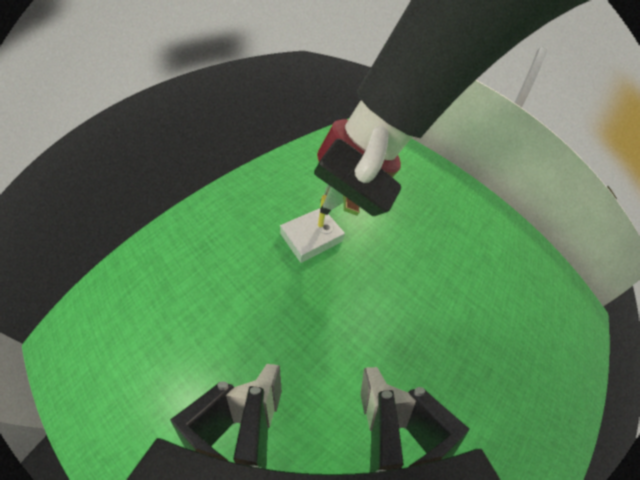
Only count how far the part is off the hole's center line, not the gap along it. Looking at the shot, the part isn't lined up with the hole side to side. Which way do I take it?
Right
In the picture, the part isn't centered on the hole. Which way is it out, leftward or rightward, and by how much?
Leftward, 8.9 mm
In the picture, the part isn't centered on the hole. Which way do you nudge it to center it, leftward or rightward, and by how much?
Rightward, 8.9 mm
